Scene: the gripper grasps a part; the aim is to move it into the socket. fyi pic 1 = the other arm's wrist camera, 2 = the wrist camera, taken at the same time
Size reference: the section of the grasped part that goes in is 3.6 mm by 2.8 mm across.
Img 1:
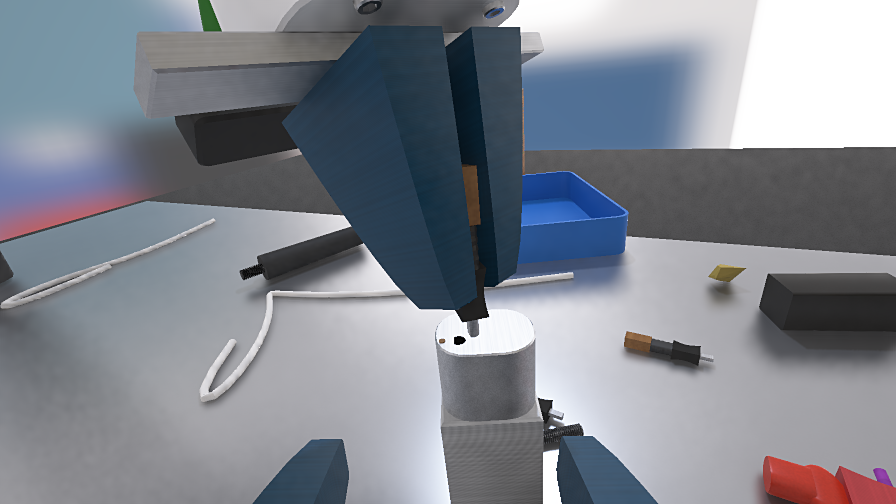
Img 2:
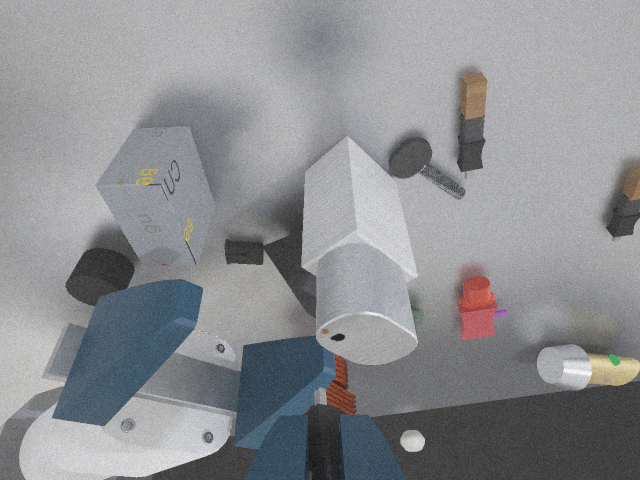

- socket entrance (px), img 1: (458, 340)
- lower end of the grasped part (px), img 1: (472, 334)
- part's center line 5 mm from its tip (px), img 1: (471, 317)
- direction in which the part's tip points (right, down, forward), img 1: [0.09, 0.95, 0.31]
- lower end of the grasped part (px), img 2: (319, 390)
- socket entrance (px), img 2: (337, 337)
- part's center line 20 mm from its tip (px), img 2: (325, 466)
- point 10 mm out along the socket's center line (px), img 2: (338, 370)
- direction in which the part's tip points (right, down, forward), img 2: [-0.07, -0.66, 0.75]
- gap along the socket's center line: 10.6 mm
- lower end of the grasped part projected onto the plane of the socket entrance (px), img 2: (319, 356)
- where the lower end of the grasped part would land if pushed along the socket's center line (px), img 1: (475, 365)
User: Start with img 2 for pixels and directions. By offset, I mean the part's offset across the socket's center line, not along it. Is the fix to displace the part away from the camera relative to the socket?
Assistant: No
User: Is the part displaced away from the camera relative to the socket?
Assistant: Yes
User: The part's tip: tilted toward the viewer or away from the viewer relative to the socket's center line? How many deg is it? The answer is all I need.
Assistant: away, 4°
